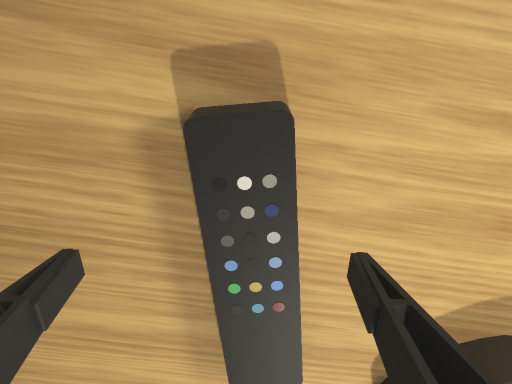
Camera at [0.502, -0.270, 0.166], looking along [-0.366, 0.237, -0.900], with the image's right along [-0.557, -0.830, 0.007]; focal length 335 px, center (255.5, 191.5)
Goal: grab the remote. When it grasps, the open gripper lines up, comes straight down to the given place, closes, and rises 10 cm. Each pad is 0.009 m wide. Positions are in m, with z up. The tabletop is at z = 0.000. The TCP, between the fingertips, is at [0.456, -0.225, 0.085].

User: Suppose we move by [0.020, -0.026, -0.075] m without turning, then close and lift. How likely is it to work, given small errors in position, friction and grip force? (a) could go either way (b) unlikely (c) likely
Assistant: a

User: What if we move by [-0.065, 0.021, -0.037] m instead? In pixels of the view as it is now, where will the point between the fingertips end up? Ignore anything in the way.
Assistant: [269, 325]

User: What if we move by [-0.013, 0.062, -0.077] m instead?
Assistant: [155, 242]

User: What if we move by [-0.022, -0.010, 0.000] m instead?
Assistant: [282, 296]
